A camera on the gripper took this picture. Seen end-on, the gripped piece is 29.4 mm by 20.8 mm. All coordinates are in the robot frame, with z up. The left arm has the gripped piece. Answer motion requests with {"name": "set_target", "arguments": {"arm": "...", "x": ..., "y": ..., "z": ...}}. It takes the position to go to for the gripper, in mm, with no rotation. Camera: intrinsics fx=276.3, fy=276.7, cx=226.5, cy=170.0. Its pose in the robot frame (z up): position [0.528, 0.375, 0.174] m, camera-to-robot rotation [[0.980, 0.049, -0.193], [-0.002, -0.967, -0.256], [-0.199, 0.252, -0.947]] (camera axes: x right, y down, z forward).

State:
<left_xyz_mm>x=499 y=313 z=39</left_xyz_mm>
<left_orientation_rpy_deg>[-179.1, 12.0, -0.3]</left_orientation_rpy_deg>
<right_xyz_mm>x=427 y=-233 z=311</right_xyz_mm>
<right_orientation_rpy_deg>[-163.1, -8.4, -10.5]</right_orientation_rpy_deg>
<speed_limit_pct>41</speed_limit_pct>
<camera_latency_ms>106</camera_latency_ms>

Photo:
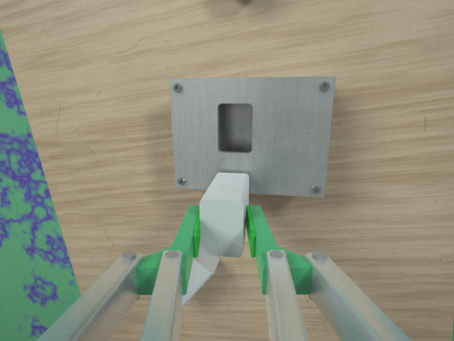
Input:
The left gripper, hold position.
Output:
{"name": "set_target", "arguments": {"arm": "left", "x": 499, "y": 313, "z": 39}}
